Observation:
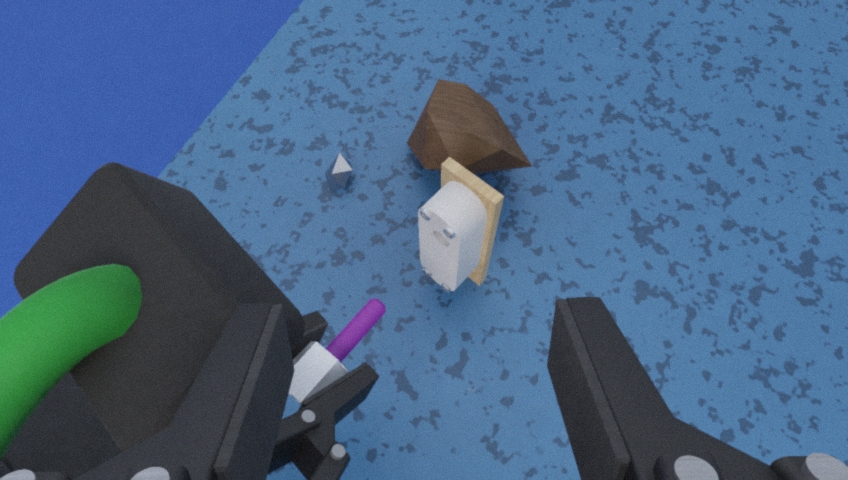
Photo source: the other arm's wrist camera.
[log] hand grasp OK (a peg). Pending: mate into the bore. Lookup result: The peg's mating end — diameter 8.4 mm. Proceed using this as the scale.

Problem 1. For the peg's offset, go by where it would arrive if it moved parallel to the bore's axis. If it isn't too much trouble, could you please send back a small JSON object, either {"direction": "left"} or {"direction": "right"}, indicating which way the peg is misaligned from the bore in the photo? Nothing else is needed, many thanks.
{"direction": "right"}
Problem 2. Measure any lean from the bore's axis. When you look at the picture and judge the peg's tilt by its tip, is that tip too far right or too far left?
The tip is too far left.
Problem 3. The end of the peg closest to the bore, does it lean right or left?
It leans left.
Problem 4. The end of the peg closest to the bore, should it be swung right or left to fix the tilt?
It should be swung right.
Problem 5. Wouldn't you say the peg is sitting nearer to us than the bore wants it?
Yes
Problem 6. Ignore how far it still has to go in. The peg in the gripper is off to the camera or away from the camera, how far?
To the camera, 3 mm.
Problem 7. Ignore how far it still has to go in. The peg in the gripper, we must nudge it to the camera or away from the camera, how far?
Away from the camera, 3 mm.
